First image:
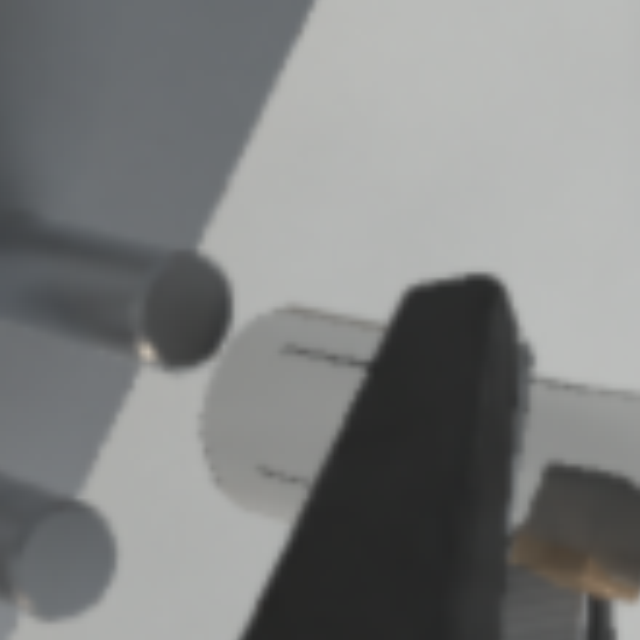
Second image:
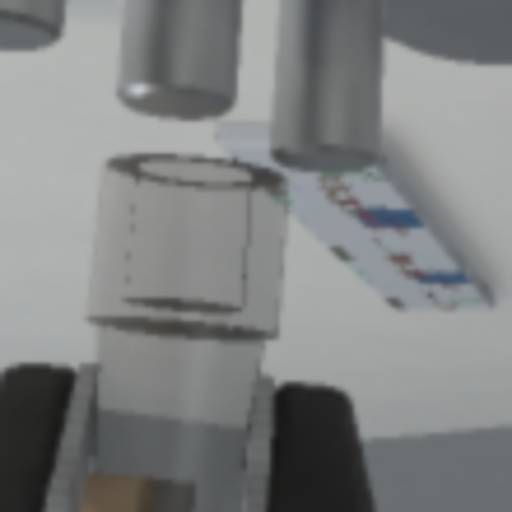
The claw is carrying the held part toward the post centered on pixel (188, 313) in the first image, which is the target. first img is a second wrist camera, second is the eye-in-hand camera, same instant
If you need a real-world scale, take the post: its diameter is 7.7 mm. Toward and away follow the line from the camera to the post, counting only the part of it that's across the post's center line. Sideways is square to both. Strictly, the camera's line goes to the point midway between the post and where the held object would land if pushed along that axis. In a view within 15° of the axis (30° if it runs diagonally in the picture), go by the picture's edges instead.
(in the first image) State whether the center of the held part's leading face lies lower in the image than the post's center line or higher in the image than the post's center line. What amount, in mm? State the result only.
4.4 mm lower
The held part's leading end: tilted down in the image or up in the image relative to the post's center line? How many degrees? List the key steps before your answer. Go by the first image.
Leading end at [283, 411]
20 mm back along its center line: [533, 467]
If it were straight, that would be at [522, 471]
The difference has a component of 5.6 px up in the image
At about 17.27 px/mm, that's 5.6 / 17.27 = 0.3 mm
Its tail end leans asin(0.3 / 20) = 1° that way, so its leading end points down in the image
=> 1° down
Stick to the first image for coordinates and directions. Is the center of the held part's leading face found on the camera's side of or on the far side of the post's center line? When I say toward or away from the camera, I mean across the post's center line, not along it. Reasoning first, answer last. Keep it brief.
The first image: leading end at [283, 411], post at [188, 313]
The second image: leading end at [195, 172], post at [324, 163]
Let g be the gap along the axis, d the offset away from the first image's camera, and s the offset downward in the first image
s ≈ 4.4 mm
In the first image it looks 6.9 mm out along the axis: 0.64 g + 0.77 d - 0.02 s = 6.9
In the second image it looks 1.2 mm out along the axis: 0.97 g + 0.17 d - 0.15 s = 1.2
Solving: g = 0.4 mm, d = 8.8 mm
=> Far side
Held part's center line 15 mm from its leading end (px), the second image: [177, 373]
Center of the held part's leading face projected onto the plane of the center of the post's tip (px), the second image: [195, 166]
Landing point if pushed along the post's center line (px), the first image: [278, 410]
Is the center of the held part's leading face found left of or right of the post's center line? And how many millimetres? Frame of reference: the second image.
9.0 mm left
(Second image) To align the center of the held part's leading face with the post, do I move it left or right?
Right
